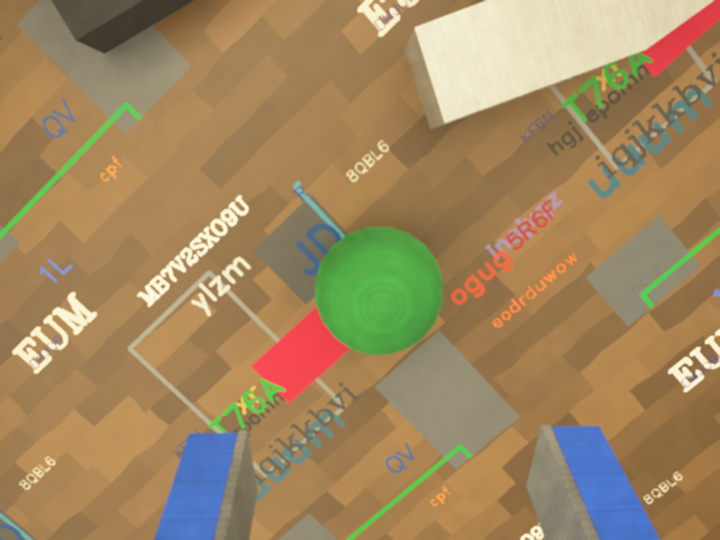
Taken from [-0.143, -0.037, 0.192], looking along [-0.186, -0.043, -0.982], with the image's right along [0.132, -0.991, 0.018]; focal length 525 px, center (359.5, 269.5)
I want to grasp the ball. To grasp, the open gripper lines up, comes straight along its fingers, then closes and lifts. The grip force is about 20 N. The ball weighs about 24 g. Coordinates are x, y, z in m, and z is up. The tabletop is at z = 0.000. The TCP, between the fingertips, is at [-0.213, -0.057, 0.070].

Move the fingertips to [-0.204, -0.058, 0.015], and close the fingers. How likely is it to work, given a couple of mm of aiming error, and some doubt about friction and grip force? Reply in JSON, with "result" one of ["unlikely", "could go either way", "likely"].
{"result": "could go either way"}

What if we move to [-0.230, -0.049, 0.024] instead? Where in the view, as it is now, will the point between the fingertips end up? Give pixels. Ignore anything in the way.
[352, 426]

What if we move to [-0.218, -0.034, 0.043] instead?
[309, 417]

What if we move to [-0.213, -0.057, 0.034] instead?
[384, 397]

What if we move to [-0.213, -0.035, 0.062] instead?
[309, 433]
